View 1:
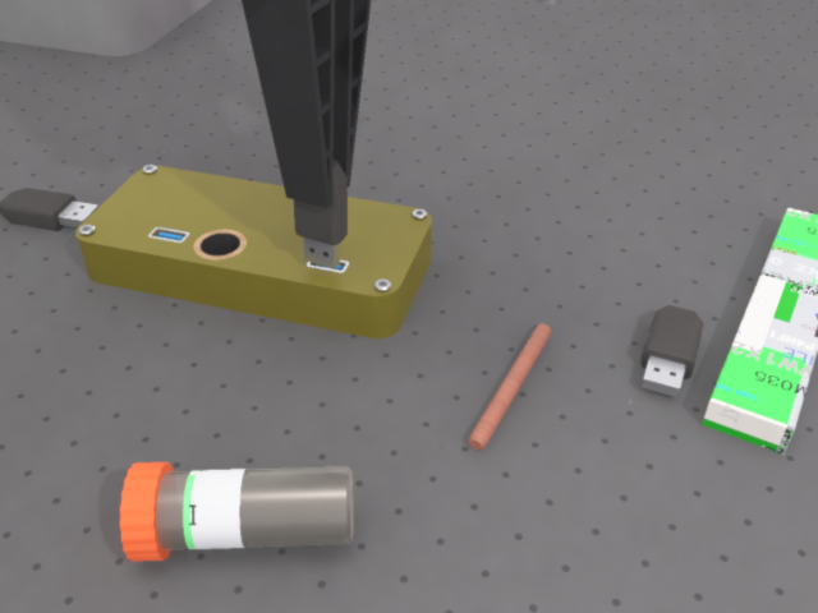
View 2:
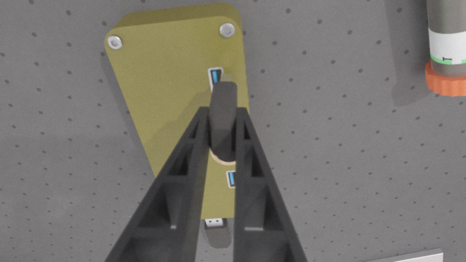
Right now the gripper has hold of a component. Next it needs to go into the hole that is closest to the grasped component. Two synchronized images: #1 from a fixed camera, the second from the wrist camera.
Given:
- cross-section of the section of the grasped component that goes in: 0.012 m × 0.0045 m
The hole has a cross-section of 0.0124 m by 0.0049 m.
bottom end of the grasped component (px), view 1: [322, 262]
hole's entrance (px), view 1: [327, 264]
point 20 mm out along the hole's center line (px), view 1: [324, 217]
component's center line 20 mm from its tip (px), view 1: [320, 214]
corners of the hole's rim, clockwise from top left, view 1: [314, 257], [346, 263], [341, 271], [309, 265]
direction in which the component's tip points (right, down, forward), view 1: [-0.04, 0.77, 0.64]
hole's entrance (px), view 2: [217, 82]
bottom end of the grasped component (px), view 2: [226, 86]
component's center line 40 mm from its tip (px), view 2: [221, 142]
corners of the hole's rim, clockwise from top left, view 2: [209, 70], [221, 68], [224, 93], [214, 94]
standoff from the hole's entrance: 0.38 cm
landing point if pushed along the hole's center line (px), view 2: [226, 81]
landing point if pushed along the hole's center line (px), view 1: [323, 270]

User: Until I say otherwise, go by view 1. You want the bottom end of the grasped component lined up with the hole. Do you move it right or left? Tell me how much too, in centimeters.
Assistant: right, 0.19 cm

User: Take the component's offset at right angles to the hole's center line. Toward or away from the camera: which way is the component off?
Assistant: Toward the camera

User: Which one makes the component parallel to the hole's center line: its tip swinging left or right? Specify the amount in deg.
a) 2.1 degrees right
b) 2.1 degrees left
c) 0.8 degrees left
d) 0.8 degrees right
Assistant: a

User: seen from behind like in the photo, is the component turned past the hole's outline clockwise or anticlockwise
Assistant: clockwise

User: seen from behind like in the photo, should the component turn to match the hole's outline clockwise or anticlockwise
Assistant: anticlockwise
